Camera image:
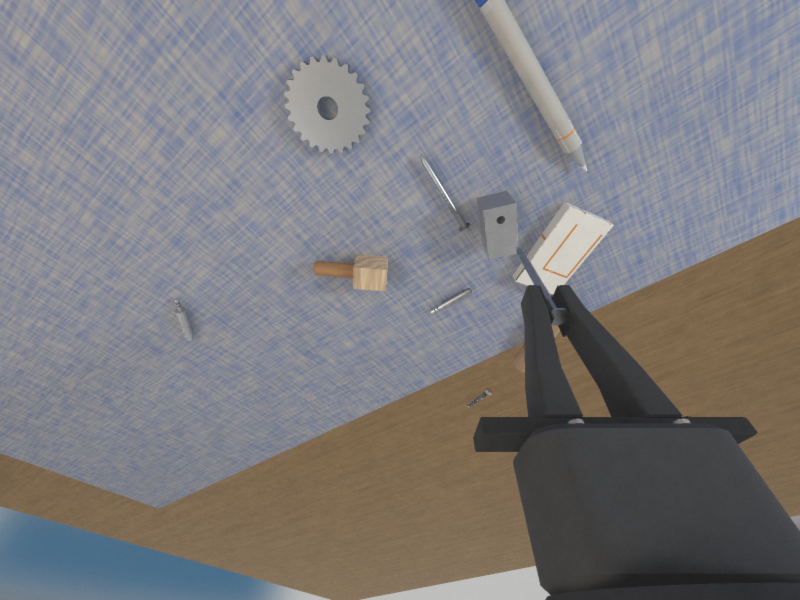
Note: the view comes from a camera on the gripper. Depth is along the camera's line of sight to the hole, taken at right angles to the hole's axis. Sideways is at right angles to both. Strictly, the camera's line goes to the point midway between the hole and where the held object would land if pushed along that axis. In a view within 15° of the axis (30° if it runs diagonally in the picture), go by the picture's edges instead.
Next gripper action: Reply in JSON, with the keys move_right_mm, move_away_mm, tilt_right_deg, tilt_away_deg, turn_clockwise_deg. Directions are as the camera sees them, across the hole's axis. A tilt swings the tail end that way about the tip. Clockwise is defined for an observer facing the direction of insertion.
{"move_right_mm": -0.3, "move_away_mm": 0.4, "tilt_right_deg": 0, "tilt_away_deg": 0, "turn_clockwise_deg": 0}
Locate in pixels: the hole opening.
(500, 220)
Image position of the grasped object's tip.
(517, 246)
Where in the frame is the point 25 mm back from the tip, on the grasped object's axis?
(529, 267)
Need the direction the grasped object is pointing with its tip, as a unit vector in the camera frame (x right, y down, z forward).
[0.00, -0.60, 0.80]
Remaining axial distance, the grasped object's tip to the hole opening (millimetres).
43 mm
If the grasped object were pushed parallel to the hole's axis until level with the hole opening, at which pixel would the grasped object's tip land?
(501, 219)
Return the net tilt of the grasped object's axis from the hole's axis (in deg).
0
